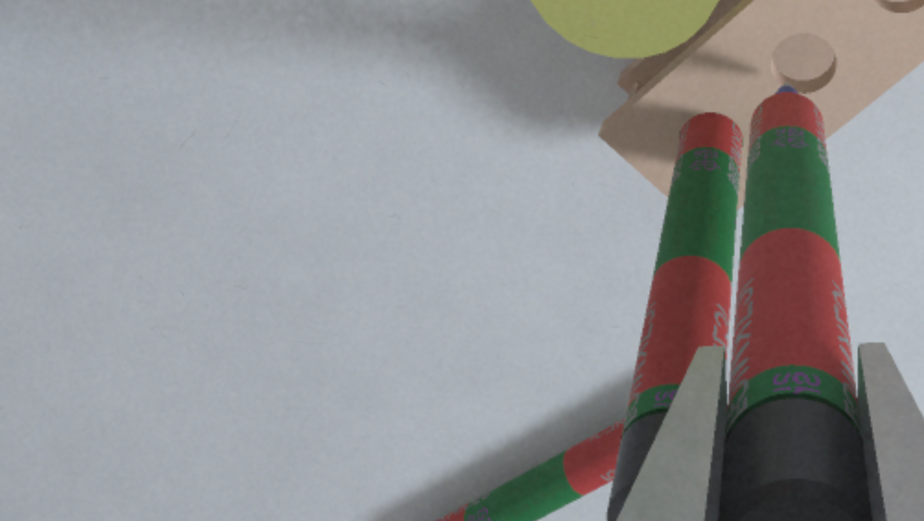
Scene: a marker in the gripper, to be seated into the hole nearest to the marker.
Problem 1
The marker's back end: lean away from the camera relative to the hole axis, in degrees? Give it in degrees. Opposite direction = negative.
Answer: -7

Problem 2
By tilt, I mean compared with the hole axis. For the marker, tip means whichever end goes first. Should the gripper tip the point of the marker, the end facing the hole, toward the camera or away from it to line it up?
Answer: Toward the camera

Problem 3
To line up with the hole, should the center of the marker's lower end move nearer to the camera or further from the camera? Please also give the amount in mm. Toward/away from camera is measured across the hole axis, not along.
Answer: 3 mm nearer

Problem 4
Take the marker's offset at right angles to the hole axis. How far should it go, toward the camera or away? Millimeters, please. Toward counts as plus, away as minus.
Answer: +3 mm
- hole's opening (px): (803, 63)
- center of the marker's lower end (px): (786, 85)
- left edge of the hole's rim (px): (770, 64)
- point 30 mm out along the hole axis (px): (807, 123)
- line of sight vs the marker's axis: 19°
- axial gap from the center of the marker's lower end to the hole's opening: 5 mm
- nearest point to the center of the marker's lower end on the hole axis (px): (804, 72)
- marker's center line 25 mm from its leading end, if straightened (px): (787, 137)
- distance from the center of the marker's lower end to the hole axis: 5 mm
